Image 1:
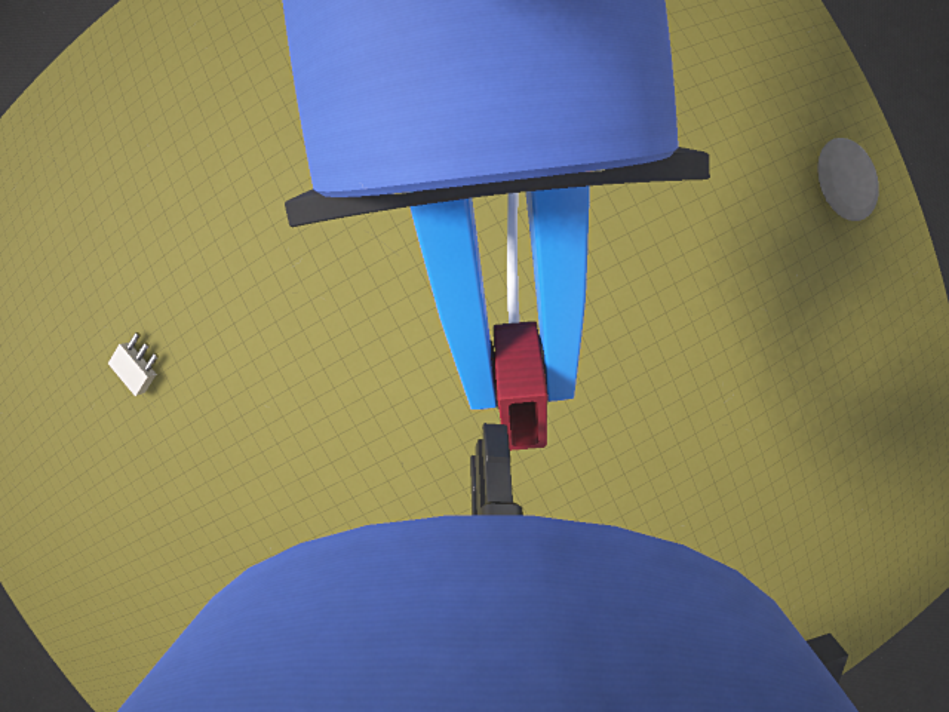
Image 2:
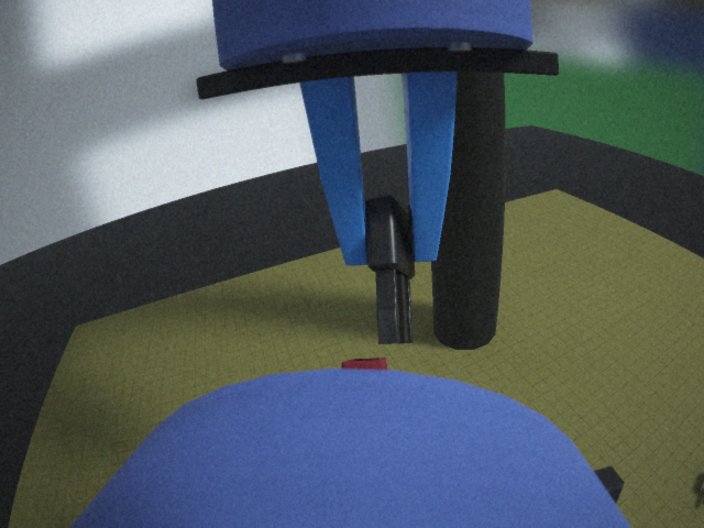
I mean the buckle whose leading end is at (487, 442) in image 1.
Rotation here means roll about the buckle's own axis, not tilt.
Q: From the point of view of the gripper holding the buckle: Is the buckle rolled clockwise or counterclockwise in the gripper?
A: Clockwise
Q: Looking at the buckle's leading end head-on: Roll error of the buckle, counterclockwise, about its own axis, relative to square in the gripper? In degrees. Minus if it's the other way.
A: +17
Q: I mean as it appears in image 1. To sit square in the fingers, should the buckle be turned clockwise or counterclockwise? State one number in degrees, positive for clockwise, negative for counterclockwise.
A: -17
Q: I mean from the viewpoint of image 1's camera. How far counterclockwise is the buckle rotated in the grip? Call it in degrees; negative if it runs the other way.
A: -17
